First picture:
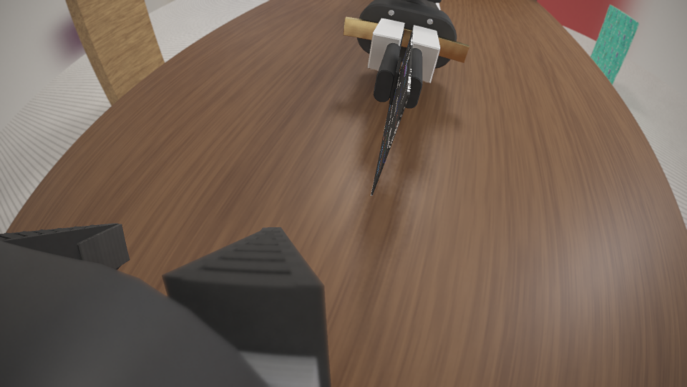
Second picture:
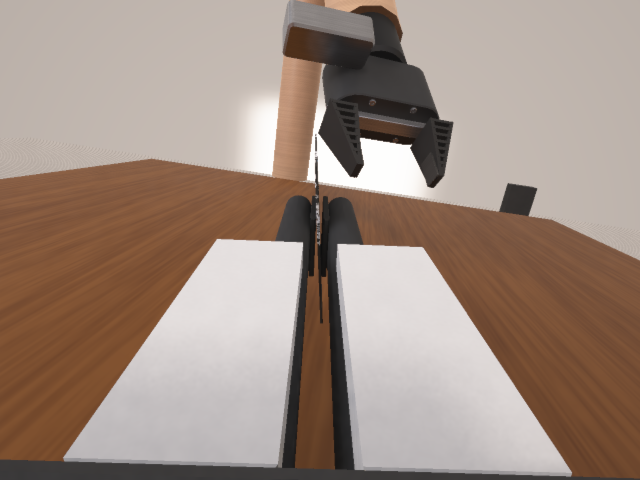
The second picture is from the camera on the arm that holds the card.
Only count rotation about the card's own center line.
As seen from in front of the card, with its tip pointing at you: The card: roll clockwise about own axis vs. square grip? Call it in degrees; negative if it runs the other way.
4

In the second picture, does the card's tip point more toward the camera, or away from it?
Away

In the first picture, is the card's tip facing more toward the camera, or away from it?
Toward
